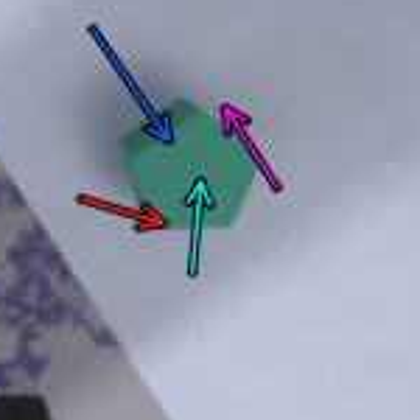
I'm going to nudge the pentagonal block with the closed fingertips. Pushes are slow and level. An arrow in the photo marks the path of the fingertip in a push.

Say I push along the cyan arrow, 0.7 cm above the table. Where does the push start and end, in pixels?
From [192, 273] to [200, 181]

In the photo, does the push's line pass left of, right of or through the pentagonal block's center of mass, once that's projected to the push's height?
Right of it

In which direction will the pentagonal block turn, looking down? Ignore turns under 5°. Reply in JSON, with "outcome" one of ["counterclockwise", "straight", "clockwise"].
{"outcome": "counterclockwise"}
